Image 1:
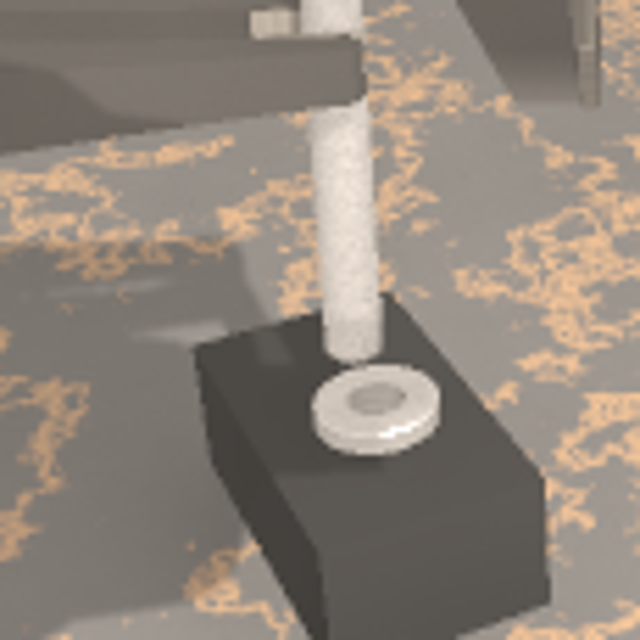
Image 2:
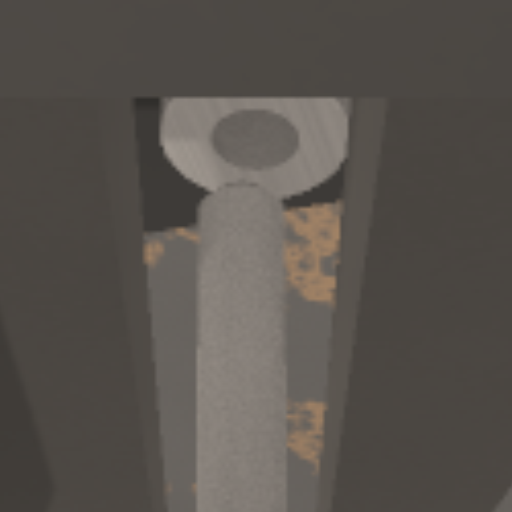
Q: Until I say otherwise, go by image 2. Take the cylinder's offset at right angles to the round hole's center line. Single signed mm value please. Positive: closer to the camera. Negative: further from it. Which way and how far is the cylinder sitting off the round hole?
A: 3
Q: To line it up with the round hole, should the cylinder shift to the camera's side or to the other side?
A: the other side
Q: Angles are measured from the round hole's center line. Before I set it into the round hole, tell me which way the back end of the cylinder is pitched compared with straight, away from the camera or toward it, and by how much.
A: Away from the camera by 2°
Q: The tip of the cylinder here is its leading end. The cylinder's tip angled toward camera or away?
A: toward
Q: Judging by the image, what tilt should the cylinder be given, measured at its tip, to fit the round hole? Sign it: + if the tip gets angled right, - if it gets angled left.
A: 2°
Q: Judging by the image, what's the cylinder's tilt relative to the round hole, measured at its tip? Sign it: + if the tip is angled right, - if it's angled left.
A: -2°
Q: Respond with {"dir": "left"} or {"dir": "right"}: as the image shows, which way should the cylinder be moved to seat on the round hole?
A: {"dir": "right"}
